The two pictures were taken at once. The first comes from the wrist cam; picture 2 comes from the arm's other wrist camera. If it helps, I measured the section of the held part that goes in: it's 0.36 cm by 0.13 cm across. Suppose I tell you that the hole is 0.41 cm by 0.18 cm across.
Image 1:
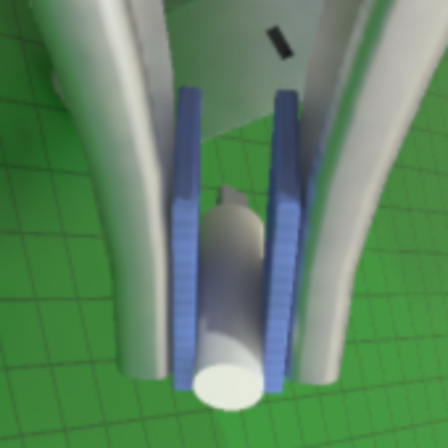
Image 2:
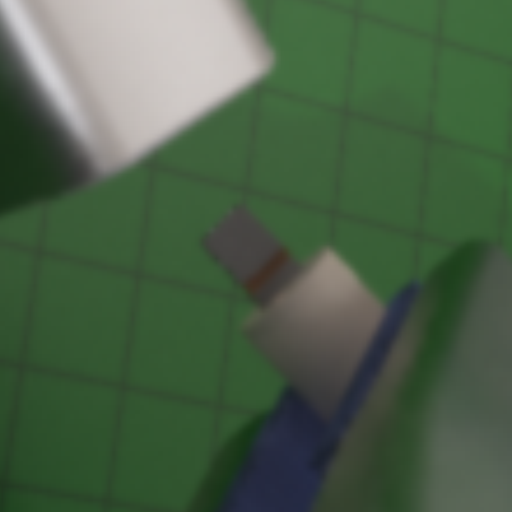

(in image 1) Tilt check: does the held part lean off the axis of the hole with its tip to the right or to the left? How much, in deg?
14° left
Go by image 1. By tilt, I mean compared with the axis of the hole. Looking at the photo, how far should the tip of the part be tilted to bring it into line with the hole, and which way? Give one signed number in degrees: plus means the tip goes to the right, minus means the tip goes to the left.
14°
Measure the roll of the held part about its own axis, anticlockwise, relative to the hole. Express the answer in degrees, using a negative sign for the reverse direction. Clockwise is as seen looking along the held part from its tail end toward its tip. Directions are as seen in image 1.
24
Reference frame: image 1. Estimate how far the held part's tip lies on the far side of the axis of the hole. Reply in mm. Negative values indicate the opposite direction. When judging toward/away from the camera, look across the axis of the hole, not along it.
14.3
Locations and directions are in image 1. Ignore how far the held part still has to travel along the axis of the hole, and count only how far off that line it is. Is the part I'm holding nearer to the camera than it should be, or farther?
It's farther than it should be.
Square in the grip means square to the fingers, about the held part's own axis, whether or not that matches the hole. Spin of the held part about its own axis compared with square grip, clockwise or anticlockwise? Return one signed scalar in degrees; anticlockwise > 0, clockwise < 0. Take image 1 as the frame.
-31
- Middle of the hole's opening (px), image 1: [280, 43]
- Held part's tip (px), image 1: [232, 193]
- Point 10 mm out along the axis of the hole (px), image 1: [258, 95]
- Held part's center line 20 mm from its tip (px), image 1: [229, 315]
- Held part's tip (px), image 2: [220, 222]
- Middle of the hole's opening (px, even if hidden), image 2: [119, 143]
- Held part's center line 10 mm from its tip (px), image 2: [325, 332]
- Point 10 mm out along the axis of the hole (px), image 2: [199, 287]
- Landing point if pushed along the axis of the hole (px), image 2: [149, 94]
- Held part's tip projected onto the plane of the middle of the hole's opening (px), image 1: [252, 143]
